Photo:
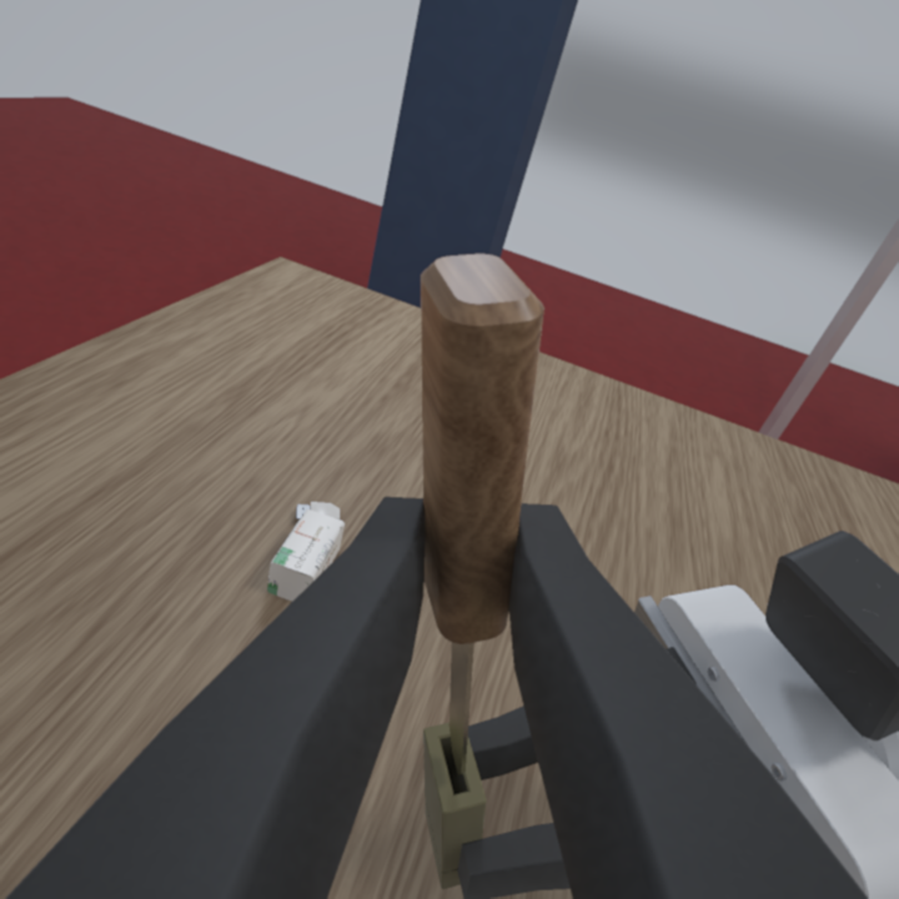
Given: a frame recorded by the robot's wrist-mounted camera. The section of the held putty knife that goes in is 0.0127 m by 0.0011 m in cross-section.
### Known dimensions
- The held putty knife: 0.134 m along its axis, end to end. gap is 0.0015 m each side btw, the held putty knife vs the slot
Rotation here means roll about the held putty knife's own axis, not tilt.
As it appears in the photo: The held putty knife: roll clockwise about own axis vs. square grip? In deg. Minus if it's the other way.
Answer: -17
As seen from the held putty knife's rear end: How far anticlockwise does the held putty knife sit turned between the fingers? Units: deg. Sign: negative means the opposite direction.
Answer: 17
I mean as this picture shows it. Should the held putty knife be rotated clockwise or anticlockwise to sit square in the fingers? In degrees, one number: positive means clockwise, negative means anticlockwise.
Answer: 17
